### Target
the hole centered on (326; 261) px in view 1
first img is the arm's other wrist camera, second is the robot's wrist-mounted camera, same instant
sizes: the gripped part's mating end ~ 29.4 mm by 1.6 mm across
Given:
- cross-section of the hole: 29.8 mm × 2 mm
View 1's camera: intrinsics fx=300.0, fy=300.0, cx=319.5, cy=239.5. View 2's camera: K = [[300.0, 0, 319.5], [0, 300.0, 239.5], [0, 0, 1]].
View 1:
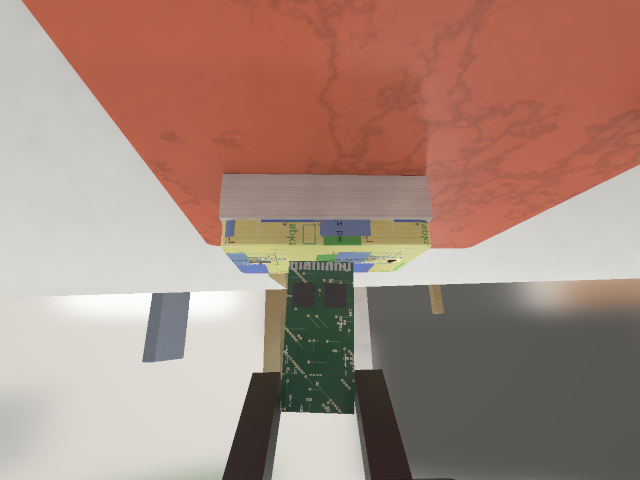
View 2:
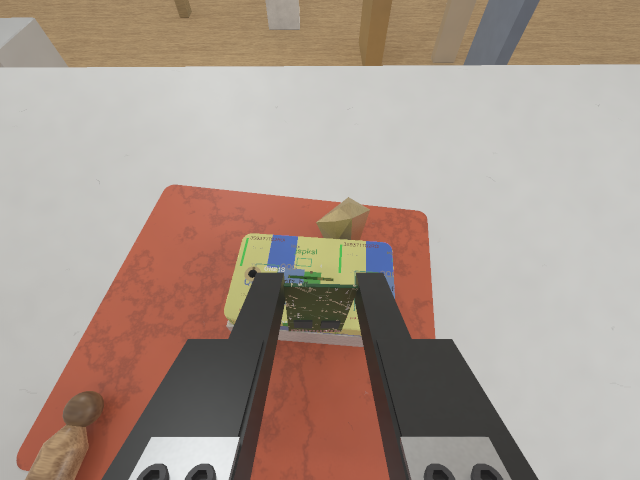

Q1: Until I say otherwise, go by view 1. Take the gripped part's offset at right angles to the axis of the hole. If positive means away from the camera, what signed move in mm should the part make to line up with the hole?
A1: +37.1 mm
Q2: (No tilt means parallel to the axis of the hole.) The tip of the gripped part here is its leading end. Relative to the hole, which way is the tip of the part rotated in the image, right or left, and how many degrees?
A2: Right, 3 degrees
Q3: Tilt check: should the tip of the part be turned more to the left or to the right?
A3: left
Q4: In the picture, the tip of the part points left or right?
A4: right
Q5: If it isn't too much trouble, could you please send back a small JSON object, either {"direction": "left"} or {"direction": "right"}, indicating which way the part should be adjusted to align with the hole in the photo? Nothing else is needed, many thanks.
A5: {"direction": "right"}
